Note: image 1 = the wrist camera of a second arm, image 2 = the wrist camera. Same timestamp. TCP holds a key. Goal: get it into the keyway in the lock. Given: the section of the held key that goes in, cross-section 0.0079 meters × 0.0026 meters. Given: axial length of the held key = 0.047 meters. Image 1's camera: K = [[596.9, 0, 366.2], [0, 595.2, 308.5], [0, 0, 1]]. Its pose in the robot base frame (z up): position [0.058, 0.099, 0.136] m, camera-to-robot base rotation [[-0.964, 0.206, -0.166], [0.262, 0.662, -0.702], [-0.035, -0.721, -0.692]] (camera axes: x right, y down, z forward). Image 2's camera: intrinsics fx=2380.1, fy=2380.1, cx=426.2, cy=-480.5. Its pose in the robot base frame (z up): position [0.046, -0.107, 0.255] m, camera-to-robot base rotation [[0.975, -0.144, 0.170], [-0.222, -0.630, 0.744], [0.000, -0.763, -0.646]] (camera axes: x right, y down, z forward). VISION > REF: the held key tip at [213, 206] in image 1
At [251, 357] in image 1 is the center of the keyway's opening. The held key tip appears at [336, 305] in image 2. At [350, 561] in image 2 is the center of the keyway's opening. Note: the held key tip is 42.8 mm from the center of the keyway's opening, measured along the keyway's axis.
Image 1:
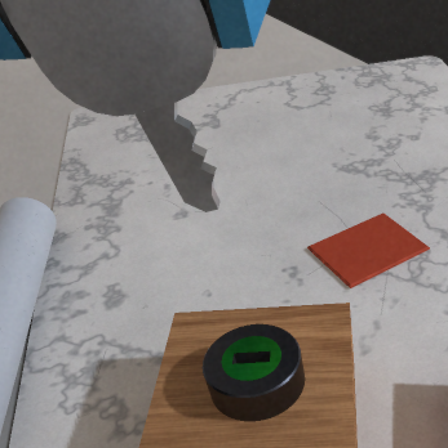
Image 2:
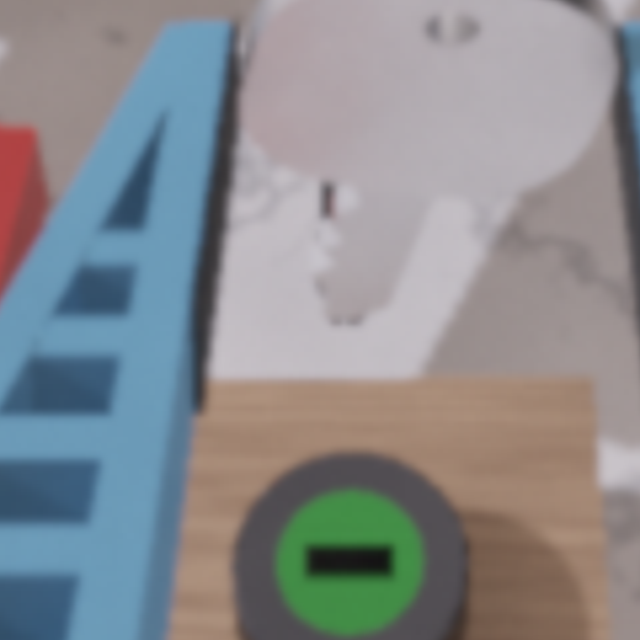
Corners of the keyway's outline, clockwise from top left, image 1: [233, 353], [270, 351], [269, 362], [232, 364]
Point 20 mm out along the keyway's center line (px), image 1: [235, 294]
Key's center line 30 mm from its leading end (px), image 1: [126, 43]
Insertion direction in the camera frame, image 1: [0.04, 0.72, 0.69]
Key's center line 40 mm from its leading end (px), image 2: [445, 24]
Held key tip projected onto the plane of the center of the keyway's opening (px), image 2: [347, 550]
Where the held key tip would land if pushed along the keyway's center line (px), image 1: [252, 361]

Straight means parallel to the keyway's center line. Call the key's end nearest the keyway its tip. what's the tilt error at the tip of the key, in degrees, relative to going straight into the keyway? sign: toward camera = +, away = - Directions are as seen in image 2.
-2°

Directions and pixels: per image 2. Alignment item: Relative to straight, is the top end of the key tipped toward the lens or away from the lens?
The top end is tipped 2° toward the lens.

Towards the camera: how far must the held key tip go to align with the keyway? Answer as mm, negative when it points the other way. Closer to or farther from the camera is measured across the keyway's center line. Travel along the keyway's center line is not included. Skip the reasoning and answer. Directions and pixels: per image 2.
1

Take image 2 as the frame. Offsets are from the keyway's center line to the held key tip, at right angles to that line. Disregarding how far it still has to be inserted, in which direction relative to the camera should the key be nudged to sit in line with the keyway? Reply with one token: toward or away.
toward

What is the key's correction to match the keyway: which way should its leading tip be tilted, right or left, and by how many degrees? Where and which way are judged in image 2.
Right, 13 degrees
